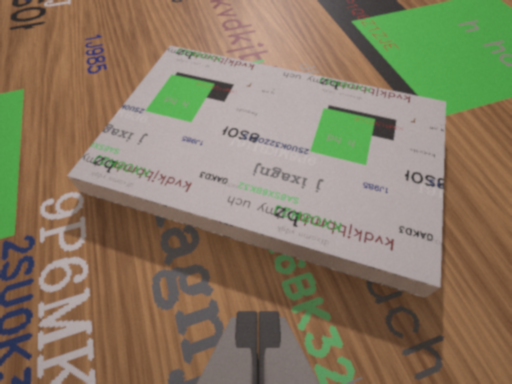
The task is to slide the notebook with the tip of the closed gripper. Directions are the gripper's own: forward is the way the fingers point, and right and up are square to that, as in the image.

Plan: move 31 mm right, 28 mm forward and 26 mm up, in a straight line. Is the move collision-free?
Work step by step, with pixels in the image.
Path of the gripper's tip: [258, 331] to [345, 214]
Height above the table: 7 mm to 11 mm
After 28 mm, a finger hits the notebook at [329, 253].
Answer: No.
